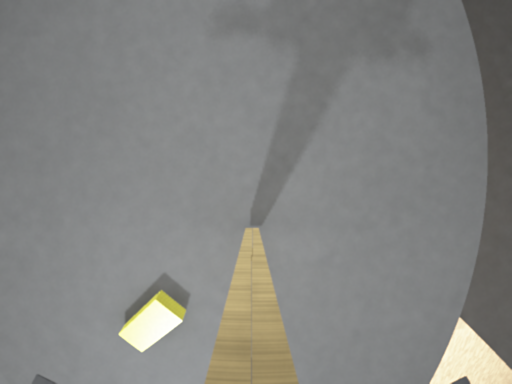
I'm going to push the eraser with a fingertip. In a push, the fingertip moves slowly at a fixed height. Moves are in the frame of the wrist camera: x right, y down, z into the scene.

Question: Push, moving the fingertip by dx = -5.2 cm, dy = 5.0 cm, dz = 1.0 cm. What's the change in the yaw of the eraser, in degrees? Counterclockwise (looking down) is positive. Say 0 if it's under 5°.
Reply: 0

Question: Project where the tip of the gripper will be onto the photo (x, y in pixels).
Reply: [166, 308]
